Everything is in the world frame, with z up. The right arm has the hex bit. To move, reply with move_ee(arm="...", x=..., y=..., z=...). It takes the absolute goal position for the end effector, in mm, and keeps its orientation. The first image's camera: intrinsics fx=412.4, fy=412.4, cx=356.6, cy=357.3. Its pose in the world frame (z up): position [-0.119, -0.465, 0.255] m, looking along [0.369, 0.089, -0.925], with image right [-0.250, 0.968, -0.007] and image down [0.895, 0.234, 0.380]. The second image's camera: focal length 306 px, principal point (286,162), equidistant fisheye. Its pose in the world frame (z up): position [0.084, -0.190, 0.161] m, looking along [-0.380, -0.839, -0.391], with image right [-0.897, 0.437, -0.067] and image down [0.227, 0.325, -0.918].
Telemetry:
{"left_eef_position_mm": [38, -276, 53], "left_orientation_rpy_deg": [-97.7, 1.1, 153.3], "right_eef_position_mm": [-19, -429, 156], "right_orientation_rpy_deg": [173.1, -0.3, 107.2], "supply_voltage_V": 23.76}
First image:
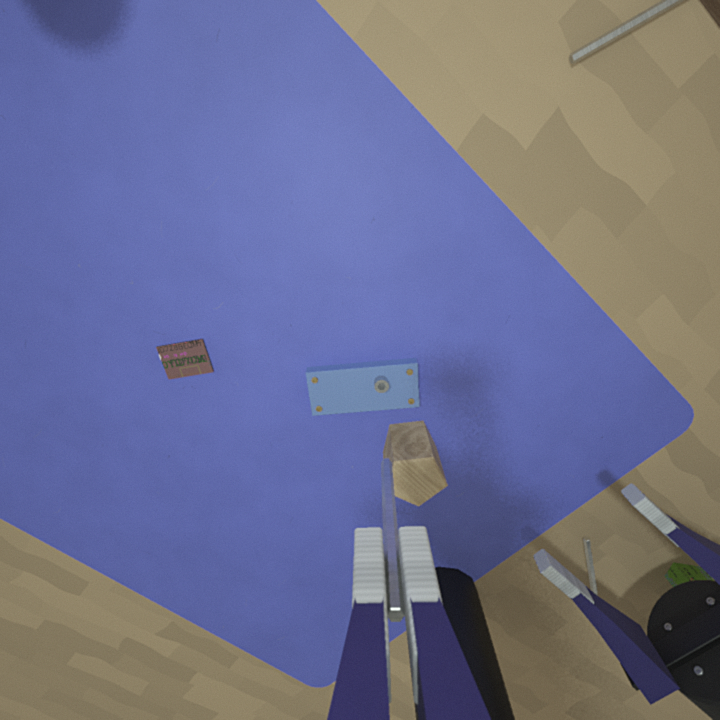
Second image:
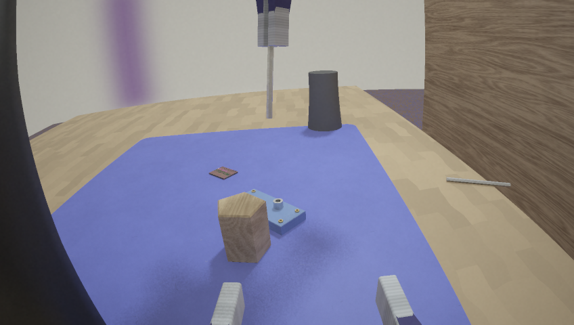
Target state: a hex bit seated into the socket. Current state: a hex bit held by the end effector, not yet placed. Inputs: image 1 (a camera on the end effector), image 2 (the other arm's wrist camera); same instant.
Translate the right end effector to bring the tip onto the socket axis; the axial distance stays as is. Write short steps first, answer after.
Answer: Now at [-19, -429, 156]
Move by [-1, 2, 0]
x: -19 - 1 = -20
y: -429 + 2 = -427
z: 156 + 0 = 156
Final answer: move_ee(arm="right", x=-20, y=-427, z=156)
